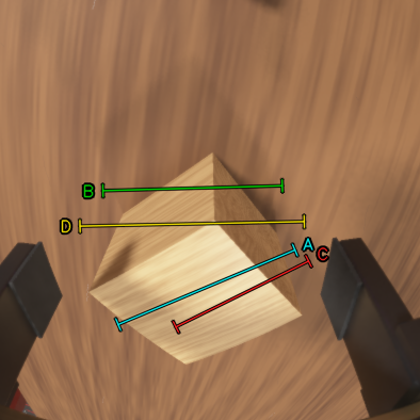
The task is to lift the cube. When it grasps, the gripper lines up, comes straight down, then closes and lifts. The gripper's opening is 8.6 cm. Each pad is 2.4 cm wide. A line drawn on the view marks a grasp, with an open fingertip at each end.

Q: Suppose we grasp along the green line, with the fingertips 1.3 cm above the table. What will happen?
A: It slips out as the fingers close.
